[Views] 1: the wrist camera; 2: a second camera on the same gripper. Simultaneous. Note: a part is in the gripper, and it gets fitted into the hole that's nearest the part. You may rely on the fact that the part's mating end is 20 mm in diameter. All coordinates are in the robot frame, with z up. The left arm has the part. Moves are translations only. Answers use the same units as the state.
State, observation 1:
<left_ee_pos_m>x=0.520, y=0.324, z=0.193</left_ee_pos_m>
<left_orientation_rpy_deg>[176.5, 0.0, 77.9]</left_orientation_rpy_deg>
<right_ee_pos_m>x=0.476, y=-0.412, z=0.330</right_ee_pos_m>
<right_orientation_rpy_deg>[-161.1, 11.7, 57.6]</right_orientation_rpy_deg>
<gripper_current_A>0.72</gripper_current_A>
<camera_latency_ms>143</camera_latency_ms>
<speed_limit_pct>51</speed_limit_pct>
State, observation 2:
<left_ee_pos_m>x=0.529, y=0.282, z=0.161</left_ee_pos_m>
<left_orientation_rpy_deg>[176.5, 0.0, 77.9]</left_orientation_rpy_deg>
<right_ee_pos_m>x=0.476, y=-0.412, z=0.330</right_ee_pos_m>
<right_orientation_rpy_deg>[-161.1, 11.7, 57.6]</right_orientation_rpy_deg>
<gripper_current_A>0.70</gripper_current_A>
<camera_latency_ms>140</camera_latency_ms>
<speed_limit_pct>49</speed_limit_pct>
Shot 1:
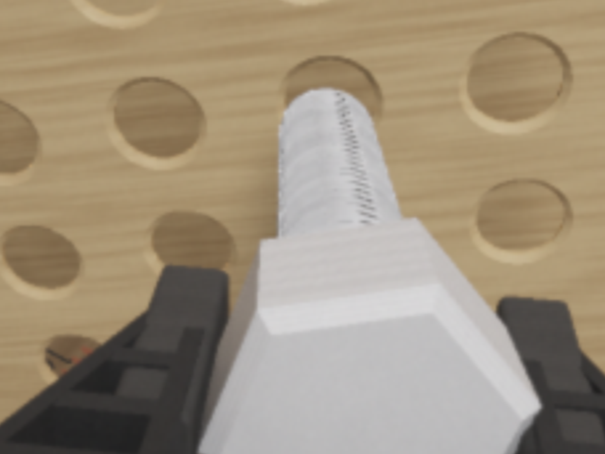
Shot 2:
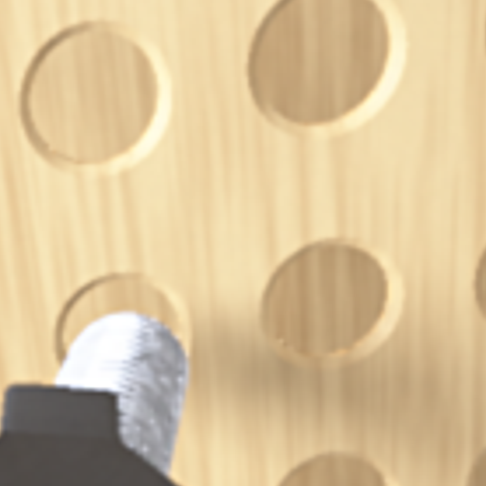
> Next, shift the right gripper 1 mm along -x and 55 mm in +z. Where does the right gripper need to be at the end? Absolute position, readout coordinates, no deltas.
x=0.475, y=-0.412, z=0.385
